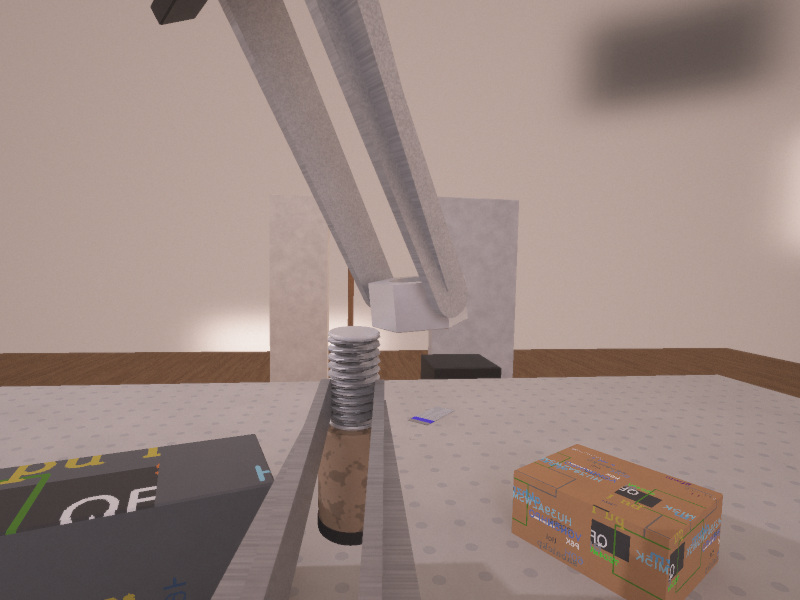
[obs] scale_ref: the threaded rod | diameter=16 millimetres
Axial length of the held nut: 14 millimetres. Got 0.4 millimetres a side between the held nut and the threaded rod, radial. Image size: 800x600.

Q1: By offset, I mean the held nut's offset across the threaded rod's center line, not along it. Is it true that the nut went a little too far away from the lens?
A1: Yes
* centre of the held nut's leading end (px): [420, 322]
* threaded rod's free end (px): [354, 331]
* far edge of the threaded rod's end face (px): [355, 325]
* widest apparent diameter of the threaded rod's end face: 49 px
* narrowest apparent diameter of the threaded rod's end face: 11 px
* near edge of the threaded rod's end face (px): [352, 336]
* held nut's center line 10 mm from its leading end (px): [417, 290]
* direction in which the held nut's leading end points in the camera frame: [0.08, 0.99, 0.13]
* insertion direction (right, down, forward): [-0.02, 0.99, 0.15]
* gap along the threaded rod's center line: 1.6 mm
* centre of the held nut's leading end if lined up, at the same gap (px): [354, 325]
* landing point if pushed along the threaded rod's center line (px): [420, 328]
